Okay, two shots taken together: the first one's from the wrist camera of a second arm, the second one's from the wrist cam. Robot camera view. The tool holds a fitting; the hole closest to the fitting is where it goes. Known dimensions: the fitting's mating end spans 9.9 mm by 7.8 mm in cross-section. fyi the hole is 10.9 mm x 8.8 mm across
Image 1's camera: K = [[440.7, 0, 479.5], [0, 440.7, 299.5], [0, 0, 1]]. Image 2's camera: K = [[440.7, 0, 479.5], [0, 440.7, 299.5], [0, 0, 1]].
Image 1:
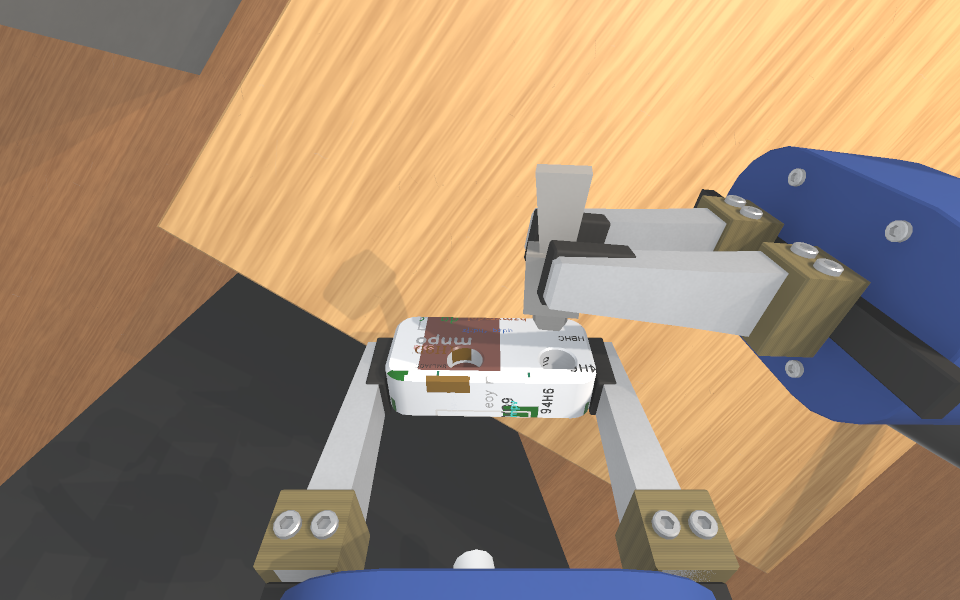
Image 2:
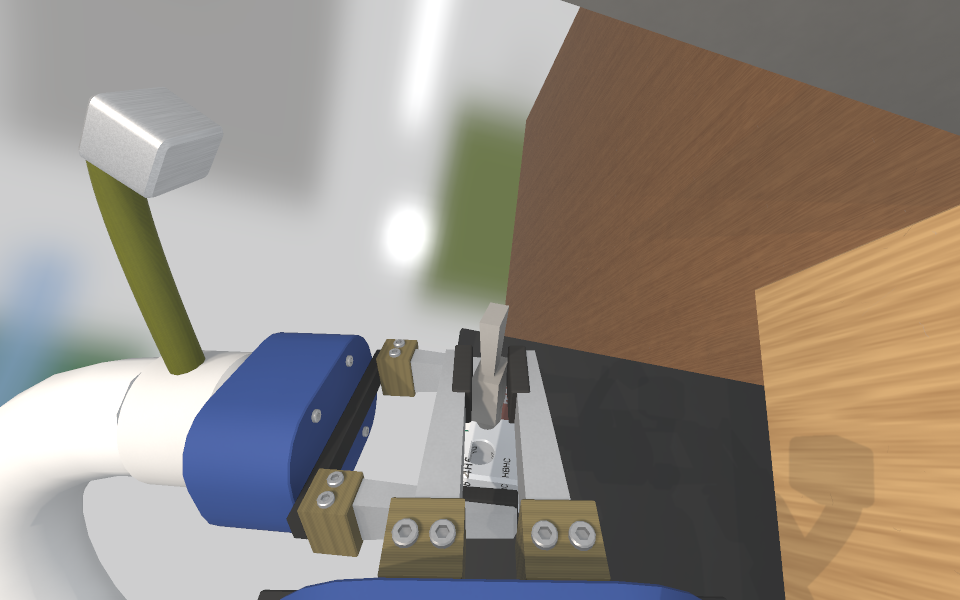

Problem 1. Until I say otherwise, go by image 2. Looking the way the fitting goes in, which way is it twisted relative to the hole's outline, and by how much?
Clockwise, 8°
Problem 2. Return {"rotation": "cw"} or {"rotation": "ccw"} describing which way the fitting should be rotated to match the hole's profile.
{"rotation": "ccw"}
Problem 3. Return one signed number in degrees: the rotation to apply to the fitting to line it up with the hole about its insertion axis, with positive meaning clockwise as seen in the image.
-8
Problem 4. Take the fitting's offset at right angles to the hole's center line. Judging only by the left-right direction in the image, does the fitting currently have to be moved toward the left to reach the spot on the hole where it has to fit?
Yes
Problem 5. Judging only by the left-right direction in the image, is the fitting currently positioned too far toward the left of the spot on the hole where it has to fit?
No
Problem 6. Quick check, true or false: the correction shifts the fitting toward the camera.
True
